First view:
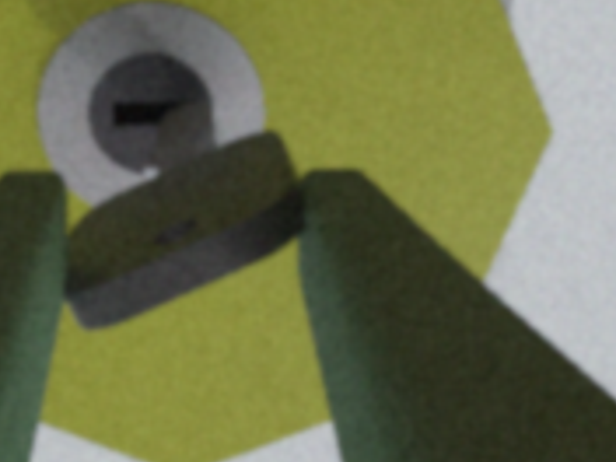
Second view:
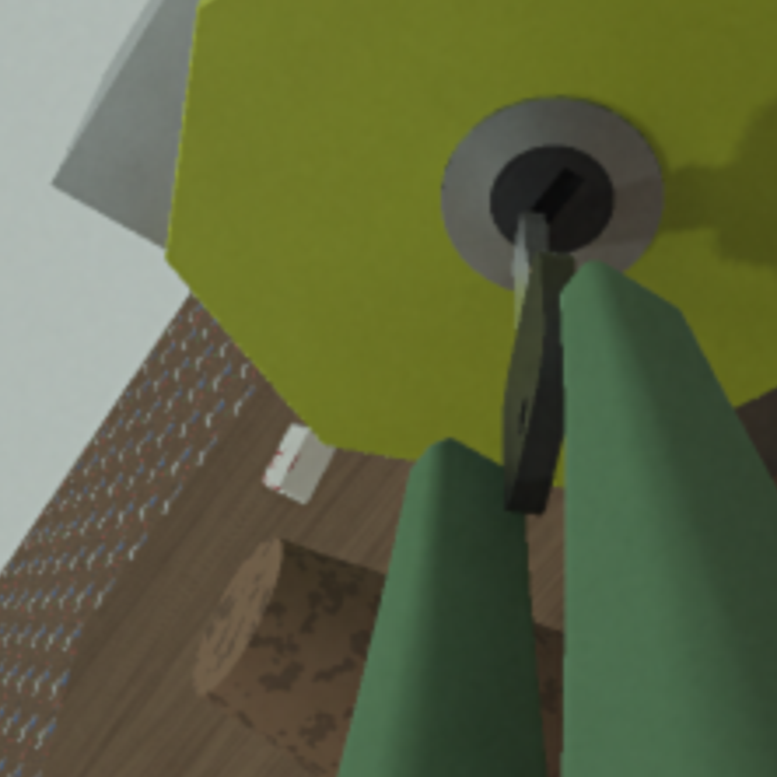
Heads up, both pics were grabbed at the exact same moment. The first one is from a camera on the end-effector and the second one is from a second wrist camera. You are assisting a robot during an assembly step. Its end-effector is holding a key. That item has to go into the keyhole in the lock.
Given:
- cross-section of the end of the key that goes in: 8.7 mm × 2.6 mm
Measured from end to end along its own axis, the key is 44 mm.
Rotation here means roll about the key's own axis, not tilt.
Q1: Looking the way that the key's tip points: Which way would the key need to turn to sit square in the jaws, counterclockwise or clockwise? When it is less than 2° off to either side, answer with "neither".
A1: Clockwise
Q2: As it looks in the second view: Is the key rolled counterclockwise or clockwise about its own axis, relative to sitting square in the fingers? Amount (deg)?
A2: 25° counterclockwise
